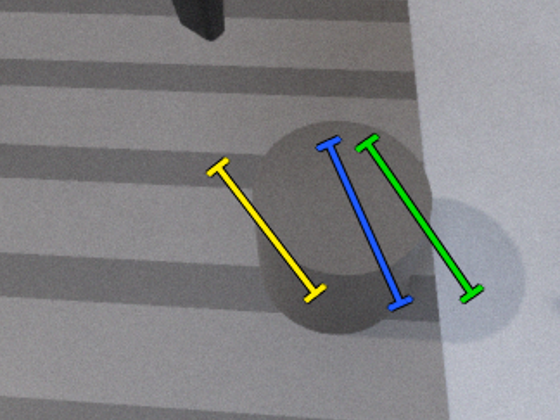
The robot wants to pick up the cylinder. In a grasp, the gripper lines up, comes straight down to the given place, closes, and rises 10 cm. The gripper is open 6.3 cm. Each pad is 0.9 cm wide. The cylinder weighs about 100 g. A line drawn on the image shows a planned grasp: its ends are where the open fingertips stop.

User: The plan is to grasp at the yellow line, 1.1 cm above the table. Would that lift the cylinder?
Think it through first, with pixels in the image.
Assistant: Open fingertips: (217, 166) and (315, 293)
Way in: a finger hits the cylinder at (310, 252).
Answer: No.
